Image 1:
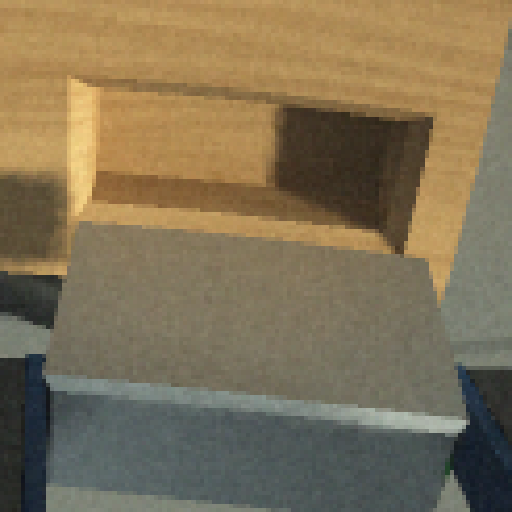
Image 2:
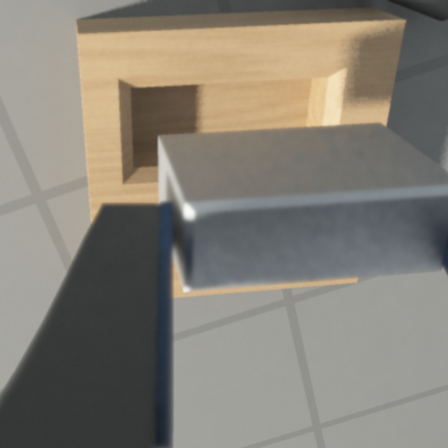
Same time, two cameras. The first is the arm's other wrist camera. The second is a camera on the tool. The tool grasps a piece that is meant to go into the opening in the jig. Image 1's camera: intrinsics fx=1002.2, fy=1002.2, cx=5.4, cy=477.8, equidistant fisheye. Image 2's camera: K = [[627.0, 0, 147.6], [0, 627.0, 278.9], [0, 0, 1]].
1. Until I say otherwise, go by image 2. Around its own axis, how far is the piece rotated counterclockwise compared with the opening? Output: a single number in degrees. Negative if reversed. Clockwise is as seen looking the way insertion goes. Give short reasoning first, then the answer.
Across its leading end, its midline runs from [163, 171] to [365, 158]
Matched to the opening, that would run from [163, 171] to [365, 158]
So it's rolled about 0°
=> 0
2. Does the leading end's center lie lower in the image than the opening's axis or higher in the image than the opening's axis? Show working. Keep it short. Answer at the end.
Leading end at [266, 165], opening at [231, 127]
Gap along the axis ≈ 19.2 mm
Pushed straight in, it lands at [232, 120]
Its miss has a component of 7.3 px up in the image
Scale that way ≈ 6.2 px/mm
Offset = 7.3 / 6.2 = 1.2 mm
=> Higher
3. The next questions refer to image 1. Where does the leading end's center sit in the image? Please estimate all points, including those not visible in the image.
[247, 284]
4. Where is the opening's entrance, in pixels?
[245, 168]
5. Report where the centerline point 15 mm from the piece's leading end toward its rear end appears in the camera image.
[249, 399]
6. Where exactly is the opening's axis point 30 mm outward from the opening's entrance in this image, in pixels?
[250, 351]
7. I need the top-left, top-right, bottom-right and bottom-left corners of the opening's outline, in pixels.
[89, 95], [411, 130], [387, 242], [87, 210]
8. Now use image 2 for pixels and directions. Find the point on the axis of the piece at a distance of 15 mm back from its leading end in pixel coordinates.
[303, 214]
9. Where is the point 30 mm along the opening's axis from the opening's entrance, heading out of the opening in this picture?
[290, 208]
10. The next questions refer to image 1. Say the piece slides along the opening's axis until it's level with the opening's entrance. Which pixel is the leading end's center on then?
[244, 179]
